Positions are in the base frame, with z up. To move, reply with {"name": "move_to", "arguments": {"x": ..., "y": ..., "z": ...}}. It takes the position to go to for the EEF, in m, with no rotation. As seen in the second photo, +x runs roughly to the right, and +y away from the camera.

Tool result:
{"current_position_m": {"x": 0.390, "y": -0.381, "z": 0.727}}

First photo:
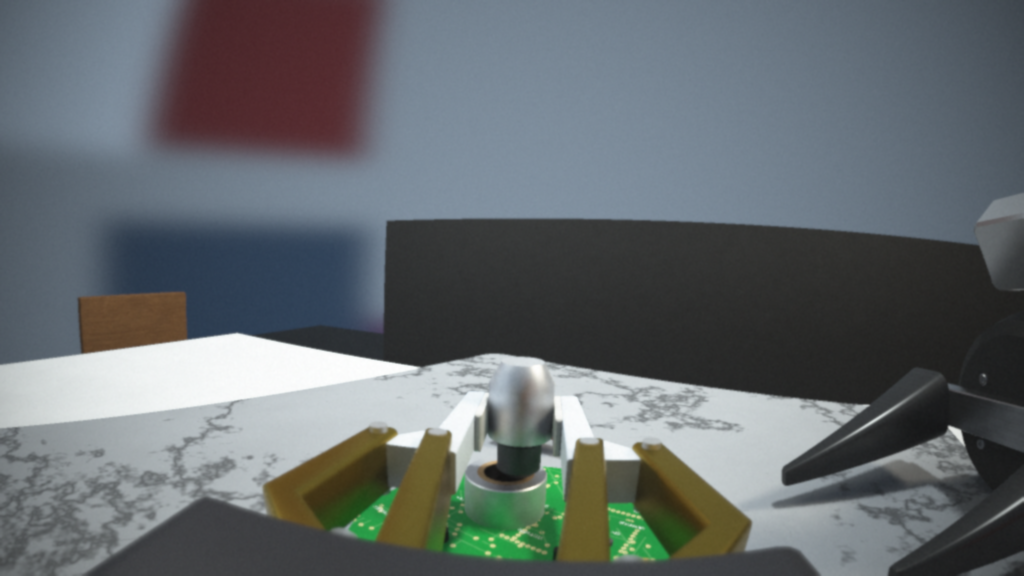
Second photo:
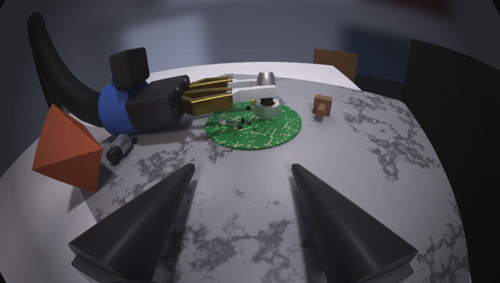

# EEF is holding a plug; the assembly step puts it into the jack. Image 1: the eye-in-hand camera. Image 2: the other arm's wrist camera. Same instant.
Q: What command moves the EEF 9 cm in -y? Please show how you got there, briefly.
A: Now at {"x": 0.390, "y": -0.381, "z": 0.727}
Move by {"x": 0.000, "y": -0.090, "z": 0.000}
x: 0.390 + 0.000 = 0.390
y: -0.381 - 0.090 = -0.471
z: 0.727 + 0.000 = 0.727
=> {"name": "move_to", "arguments": {"x": 0.390, "y": -0.471, "z": 0.727}}
